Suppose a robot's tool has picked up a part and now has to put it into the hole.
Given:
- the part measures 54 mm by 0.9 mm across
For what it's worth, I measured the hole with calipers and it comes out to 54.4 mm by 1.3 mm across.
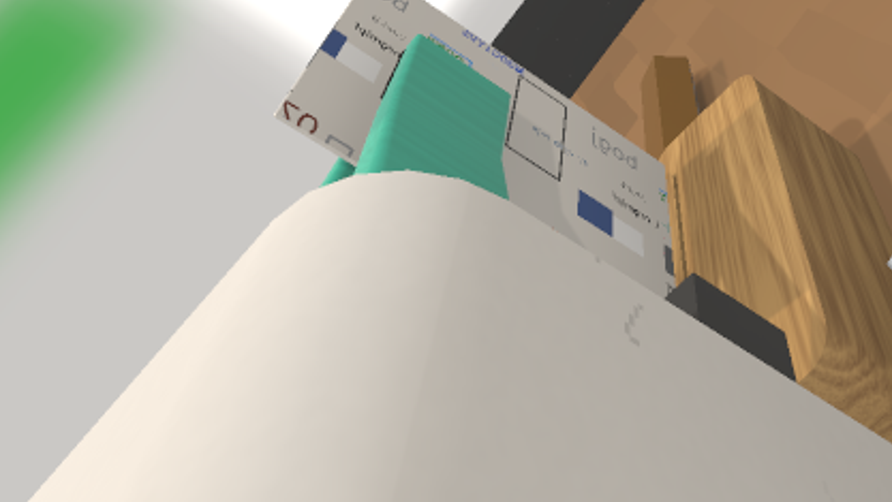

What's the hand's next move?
It's lined up and straight, so push it straight in.
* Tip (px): (671, 250)
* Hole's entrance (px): (683, 259)
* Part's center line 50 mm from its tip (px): (485, 128)
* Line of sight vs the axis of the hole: 59.0°
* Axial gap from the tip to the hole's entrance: 3.8 mm
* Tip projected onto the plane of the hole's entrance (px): (684, 258)
